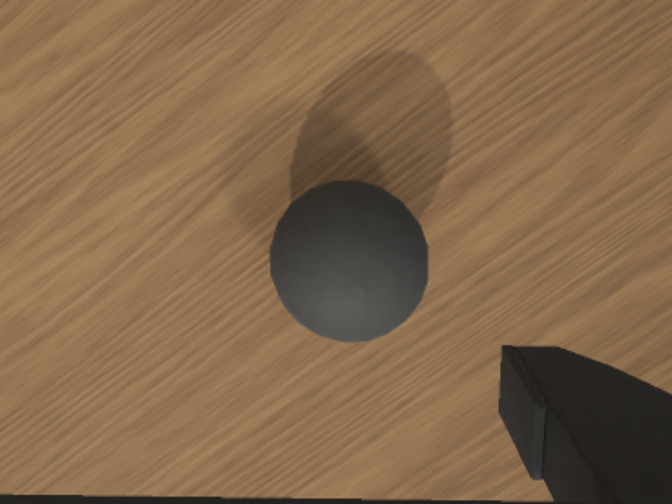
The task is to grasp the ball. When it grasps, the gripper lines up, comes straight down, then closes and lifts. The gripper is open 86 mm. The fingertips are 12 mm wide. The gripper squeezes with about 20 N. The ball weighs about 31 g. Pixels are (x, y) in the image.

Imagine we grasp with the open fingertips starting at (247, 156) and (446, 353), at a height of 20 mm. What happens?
It's held firmly, and lifts cleanly.
